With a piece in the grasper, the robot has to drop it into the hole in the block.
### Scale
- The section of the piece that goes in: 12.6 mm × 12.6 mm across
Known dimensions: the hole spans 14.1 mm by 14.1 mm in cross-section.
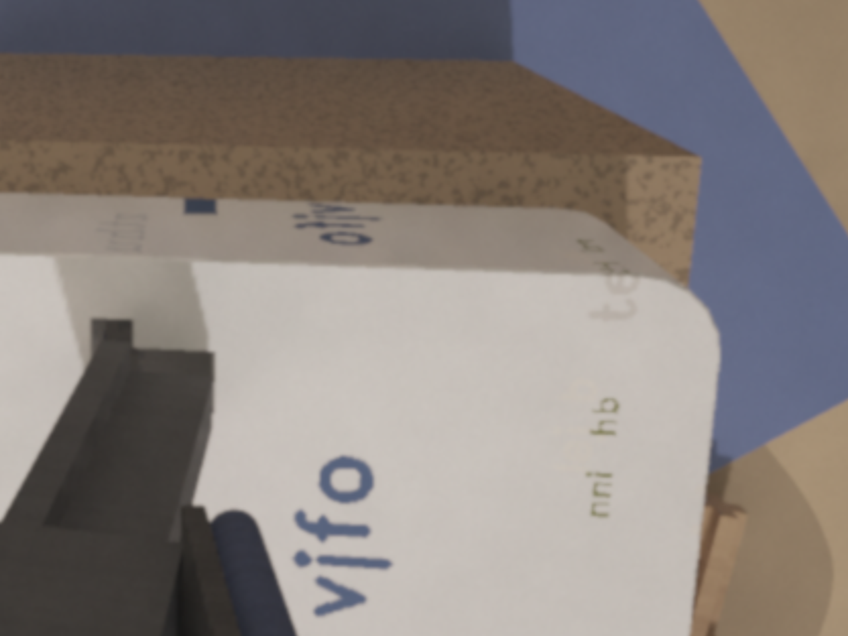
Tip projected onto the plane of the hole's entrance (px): (157, 389)
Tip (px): (157, 396)

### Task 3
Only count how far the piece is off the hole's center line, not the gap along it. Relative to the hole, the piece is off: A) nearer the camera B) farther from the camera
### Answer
B

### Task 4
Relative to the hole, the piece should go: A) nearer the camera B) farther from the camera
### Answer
A
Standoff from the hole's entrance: 2 mm
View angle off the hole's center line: 21°
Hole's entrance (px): (152, 379)
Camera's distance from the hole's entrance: 14.6 cm

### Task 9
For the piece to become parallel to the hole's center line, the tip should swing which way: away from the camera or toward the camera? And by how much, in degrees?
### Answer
Away, 1°
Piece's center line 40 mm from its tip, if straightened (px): (141, 584)

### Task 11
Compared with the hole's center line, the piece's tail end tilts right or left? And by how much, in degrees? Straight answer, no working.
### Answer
Left, 6°

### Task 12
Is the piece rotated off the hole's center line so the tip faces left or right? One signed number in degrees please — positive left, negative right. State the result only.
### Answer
-6
